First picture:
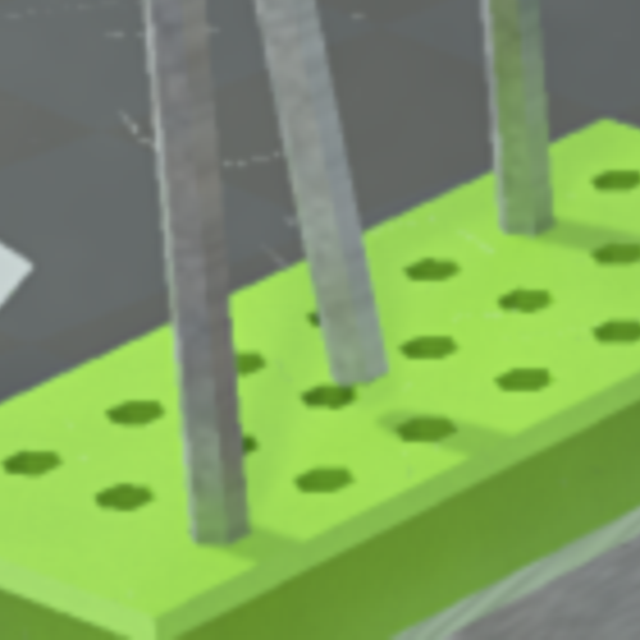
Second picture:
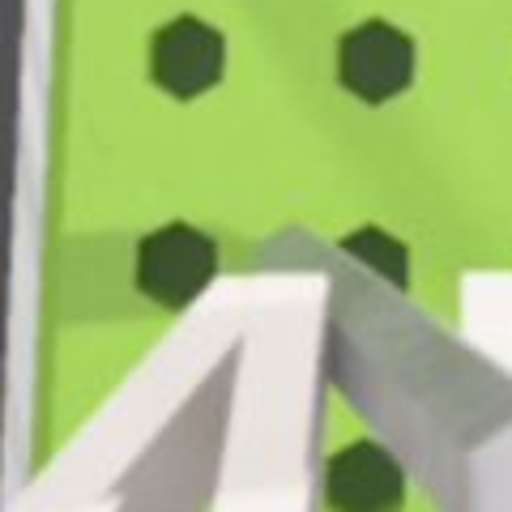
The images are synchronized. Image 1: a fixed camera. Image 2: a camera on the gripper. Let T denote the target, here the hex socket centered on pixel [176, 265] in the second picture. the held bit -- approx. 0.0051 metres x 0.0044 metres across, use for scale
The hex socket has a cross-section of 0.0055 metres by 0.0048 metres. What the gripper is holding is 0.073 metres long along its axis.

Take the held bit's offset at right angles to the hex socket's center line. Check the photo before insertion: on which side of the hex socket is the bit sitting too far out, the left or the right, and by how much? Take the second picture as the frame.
The right, 7 mm
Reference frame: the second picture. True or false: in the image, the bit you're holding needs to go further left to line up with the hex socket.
True
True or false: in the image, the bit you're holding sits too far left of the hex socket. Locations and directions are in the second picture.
False
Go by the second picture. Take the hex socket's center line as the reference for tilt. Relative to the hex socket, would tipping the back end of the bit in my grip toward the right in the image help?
No
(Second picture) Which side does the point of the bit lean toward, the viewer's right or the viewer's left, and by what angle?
The viewer's left, 10°
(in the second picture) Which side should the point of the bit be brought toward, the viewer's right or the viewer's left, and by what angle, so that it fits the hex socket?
The viewer's right, 10°
